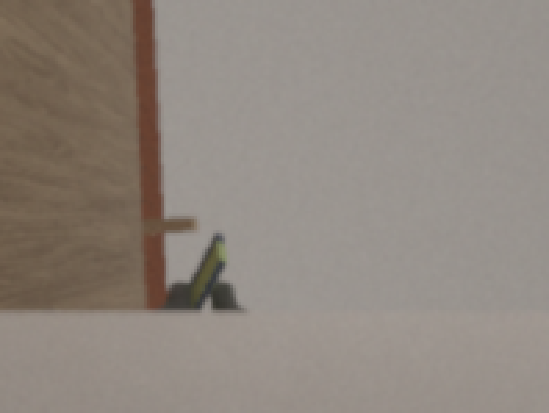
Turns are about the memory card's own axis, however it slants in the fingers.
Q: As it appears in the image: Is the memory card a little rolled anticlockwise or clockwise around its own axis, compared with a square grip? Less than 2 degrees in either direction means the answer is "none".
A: Clockwise
